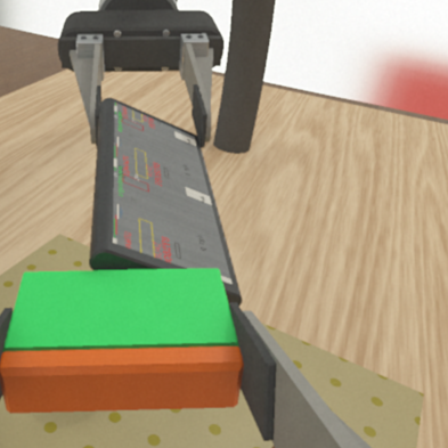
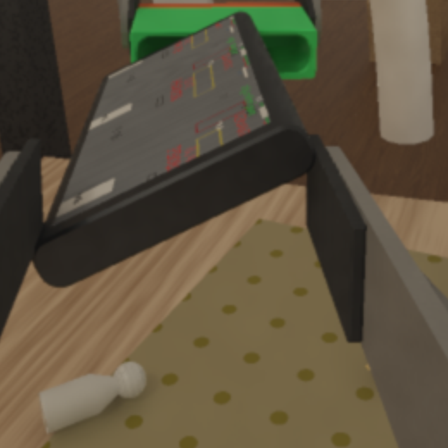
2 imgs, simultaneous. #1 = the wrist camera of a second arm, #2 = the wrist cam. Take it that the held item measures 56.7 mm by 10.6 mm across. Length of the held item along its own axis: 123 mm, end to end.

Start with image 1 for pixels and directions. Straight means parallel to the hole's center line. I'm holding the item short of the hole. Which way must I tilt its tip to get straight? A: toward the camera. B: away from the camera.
A
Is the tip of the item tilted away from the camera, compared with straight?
Yes
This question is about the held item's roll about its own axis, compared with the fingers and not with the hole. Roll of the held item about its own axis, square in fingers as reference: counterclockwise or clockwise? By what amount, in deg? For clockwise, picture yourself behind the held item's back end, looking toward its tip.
counterclockwise, 26 degrees
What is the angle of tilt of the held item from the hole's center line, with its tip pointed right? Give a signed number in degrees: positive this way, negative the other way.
0
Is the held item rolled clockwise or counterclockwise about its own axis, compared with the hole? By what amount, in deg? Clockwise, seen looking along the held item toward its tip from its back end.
counterclockwise, 26 degrees
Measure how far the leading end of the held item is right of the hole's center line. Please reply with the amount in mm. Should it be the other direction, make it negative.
15.7
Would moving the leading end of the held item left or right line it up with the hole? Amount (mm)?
left, 15.7 mm
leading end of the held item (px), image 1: (168, 284)
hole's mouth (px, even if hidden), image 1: (122, 290)
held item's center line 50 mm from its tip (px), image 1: (159, 201)
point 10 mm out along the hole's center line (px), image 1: (122, 271)
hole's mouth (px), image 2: (224, 55)
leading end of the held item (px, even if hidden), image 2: (178, 56)
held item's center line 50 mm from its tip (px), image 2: (176, 98)
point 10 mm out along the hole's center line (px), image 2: (225, 64)
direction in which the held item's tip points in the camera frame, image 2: [-0.04, -0.18, 0.98]
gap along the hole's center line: 2.1 mm
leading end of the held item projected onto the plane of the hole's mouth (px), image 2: (178, 54)
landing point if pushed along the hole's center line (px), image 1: (169, 288)
